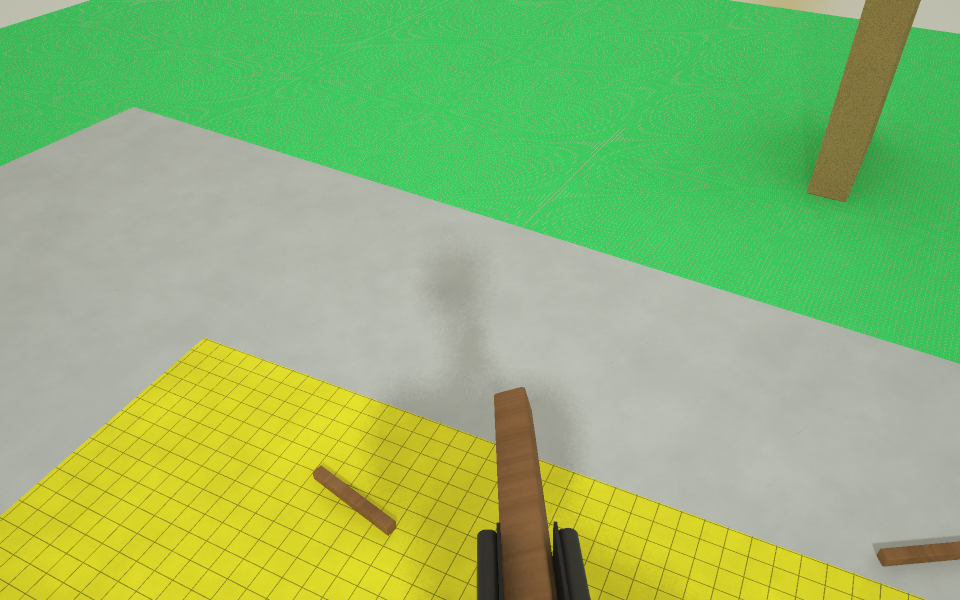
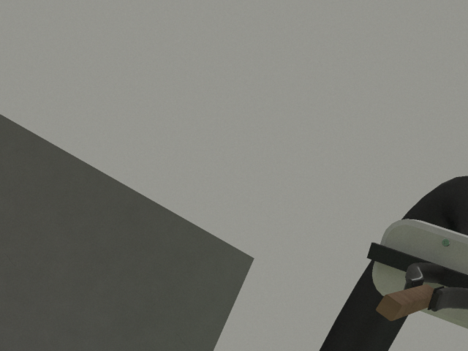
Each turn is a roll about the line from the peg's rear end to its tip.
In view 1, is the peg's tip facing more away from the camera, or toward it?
Away

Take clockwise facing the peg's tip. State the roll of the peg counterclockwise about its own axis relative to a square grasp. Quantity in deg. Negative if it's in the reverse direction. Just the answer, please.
-15

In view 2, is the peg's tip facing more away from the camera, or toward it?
Toward
